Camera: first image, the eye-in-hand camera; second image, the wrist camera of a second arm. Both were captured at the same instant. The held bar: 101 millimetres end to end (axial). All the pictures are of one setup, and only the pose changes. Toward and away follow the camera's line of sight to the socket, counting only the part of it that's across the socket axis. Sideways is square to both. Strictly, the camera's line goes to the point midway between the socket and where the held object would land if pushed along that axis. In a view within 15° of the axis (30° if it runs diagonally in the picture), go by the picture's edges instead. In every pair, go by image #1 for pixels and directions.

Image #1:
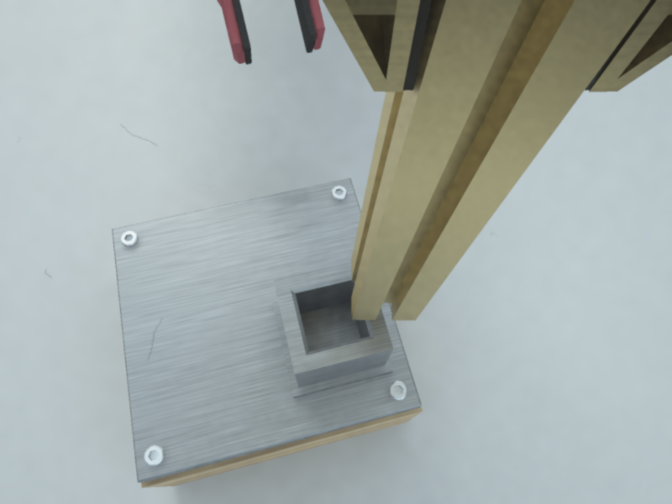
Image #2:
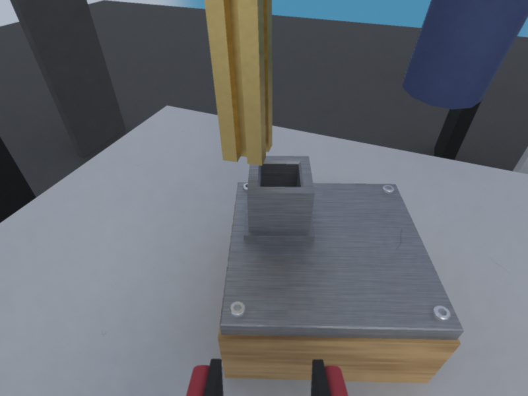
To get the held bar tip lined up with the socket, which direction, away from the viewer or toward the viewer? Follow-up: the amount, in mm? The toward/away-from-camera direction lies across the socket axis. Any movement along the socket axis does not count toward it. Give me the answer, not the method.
toward, 5.3 mm
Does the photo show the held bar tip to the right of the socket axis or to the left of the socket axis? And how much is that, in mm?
right, 11.3 mm
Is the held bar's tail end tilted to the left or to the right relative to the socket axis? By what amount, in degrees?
right, 2°
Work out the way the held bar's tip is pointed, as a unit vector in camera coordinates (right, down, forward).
[-0.05, 0.38, 0.92]

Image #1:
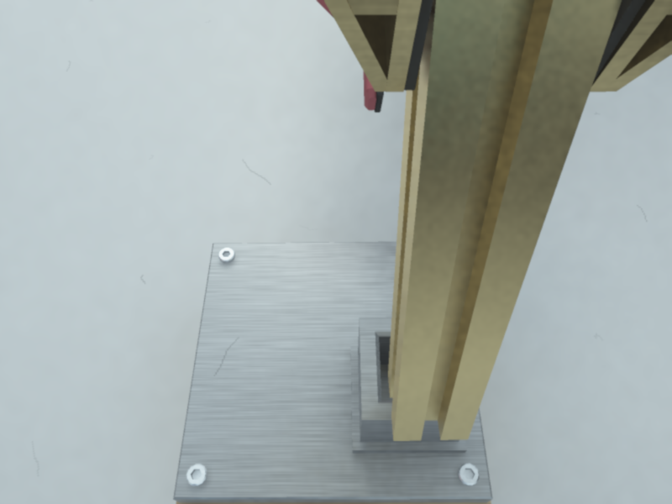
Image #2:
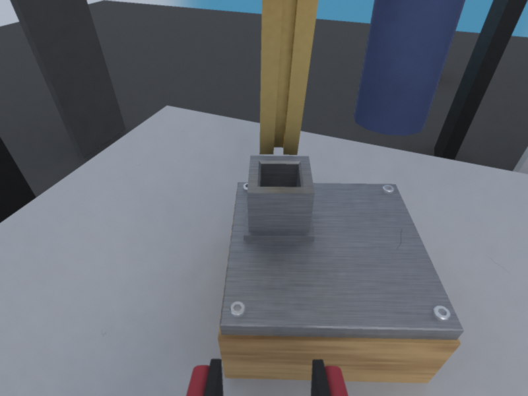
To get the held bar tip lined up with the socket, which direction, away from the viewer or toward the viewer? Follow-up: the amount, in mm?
away, 10.3 mm
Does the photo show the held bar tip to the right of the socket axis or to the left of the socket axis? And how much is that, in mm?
right, 5.4 mm
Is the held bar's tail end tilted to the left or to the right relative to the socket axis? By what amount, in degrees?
left, 5°
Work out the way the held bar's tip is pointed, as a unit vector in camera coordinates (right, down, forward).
[0.04, 0.68, 0.73]

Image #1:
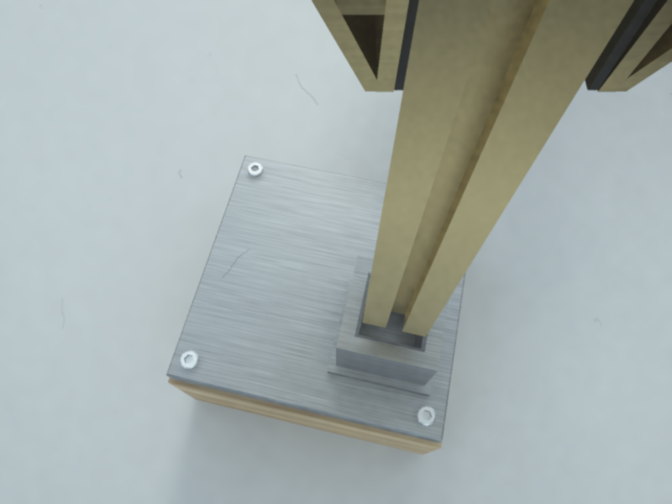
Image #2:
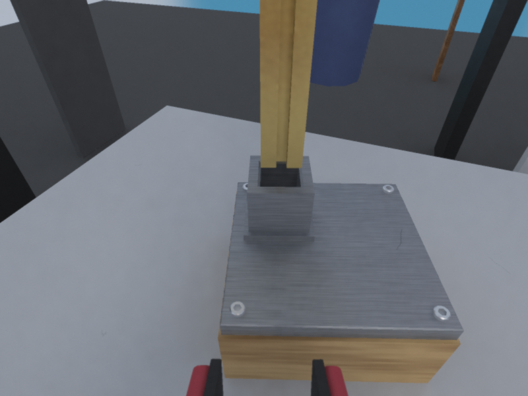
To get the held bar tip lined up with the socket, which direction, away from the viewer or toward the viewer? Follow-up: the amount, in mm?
toward, 0.2 mm
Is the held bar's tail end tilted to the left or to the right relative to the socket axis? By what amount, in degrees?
0°
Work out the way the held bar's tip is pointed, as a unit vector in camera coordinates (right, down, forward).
[0.00, 0.41, 0.91]

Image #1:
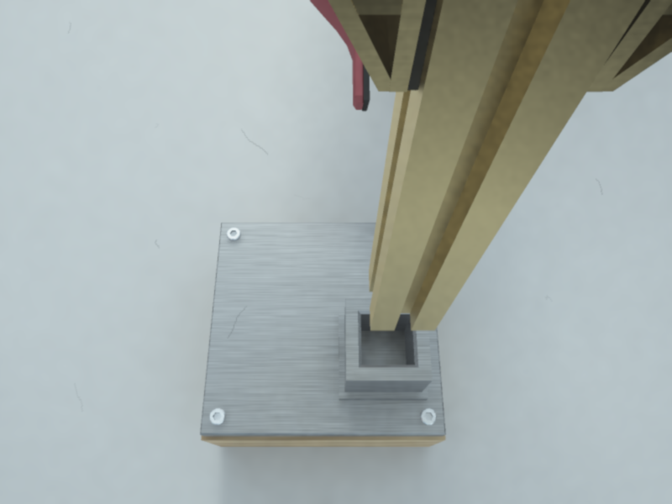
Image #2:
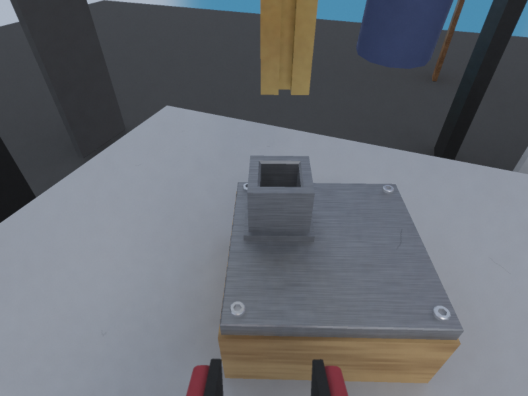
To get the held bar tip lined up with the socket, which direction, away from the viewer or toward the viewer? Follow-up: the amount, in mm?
0.0 mm
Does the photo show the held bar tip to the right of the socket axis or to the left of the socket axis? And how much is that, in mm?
0.0 mm
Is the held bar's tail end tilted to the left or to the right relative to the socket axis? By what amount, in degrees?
0°
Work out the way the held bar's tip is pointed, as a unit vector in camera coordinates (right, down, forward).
[0.00, 0.41, 0.91]
